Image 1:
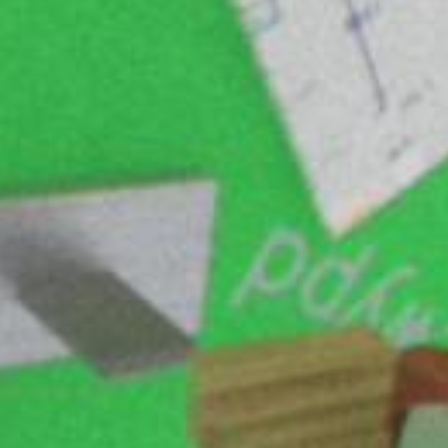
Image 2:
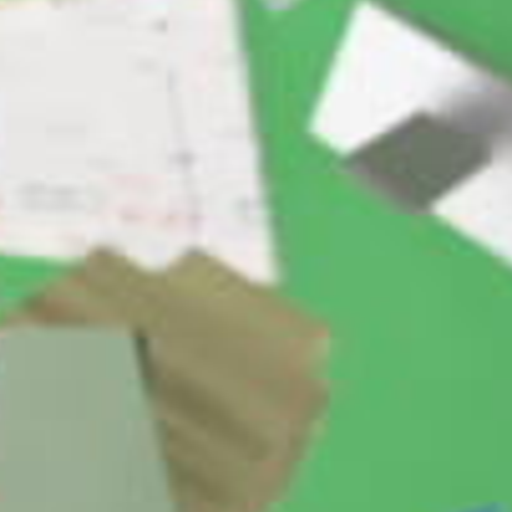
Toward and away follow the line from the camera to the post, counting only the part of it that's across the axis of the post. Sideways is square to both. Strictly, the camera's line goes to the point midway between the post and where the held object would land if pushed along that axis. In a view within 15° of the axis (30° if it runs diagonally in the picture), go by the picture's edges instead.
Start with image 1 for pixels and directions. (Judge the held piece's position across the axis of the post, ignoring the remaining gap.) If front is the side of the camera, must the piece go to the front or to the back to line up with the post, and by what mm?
To the back, 7.5 mm.
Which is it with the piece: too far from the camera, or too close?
Too close to the camera, 7.5 mm.
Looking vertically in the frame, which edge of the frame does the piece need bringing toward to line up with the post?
The bottom edge
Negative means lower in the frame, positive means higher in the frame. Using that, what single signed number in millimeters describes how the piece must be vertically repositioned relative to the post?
-8.2 mm
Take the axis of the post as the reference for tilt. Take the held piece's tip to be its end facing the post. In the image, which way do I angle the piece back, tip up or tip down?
Tip down
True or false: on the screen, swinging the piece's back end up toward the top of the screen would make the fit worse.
False
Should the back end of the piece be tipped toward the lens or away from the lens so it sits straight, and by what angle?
Away from the lens, 3°
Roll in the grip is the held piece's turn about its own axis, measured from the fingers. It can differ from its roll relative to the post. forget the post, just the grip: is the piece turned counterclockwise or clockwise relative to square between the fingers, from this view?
clockwise
